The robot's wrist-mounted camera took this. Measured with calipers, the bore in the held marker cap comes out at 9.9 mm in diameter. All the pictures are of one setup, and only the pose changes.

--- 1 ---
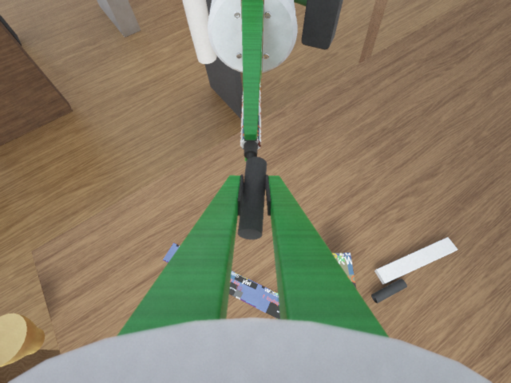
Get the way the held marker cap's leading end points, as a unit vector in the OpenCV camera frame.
[0.07, -0.83, 0.55]

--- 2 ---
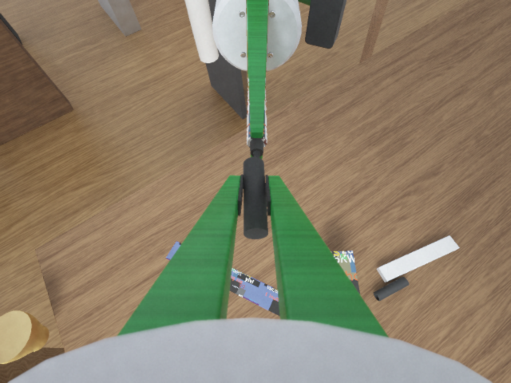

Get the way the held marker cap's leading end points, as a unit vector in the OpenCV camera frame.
[-0.03, -0.82, 0.57]

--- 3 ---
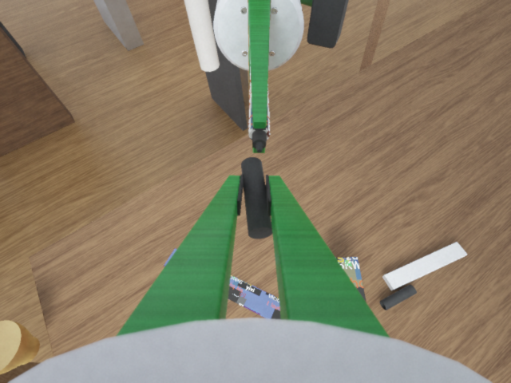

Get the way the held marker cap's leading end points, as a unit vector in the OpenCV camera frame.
[-0.11, -0.81, 0.58]

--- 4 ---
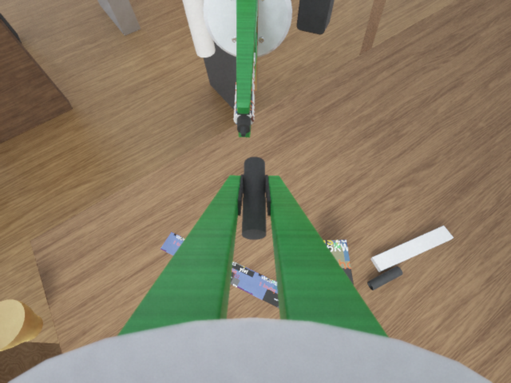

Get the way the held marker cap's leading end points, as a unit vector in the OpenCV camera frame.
[0.00, -0.83, 0.55]

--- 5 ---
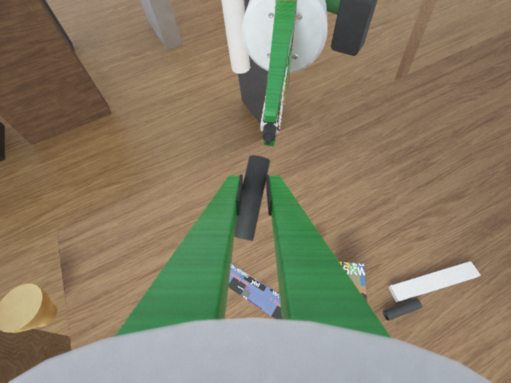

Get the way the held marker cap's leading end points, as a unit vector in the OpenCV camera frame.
[0.21, -0.97, 0.12]

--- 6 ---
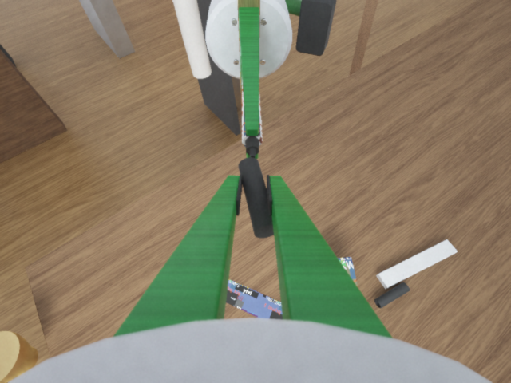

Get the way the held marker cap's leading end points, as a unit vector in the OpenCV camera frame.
[-0.21, -0.79, 0.58]

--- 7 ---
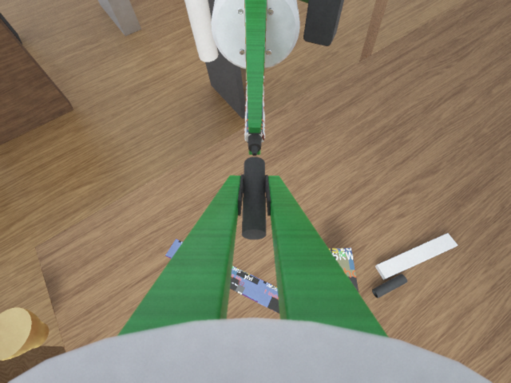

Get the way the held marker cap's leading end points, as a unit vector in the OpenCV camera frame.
[0.00, -0.83, 0.55]

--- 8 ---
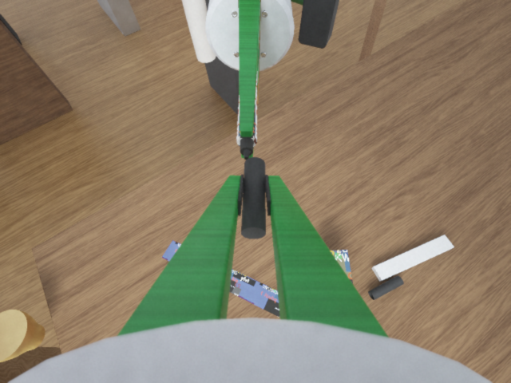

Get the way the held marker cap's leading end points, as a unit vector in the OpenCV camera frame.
[0.01, -0.81, 0.59]
